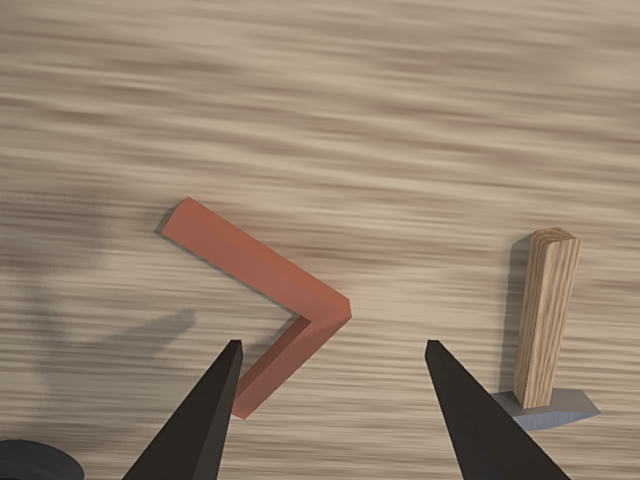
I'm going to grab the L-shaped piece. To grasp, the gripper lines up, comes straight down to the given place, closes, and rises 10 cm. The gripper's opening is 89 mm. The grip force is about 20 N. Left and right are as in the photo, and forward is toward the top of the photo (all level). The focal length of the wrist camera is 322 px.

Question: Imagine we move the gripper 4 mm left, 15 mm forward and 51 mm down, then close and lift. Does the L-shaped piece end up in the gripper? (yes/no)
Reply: no

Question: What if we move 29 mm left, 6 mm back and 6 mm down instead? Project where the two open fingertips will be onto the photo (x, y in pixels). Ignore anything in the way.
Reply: (188, 348) and (363, 348)

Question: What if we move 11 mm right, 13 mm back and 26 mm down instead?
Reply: (273, 328) and (427, 328)

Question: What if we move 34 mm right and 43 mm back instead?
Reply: (312, 404) and (475, 404)

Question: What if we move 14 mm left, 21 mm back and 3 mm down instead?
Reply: (221, 373) and (392, 373)

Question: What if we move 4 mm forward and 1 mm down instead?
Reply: (241, 340) and (426, 340)

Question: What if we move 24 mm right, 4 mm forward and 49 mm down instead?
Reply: (298, 281) and (442, 281)

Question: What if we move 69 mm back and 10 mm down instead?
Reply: (258, 418) and (404, 417)

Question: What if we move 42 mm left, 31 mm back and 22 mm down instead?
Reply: (183, 358) and (335, 358)
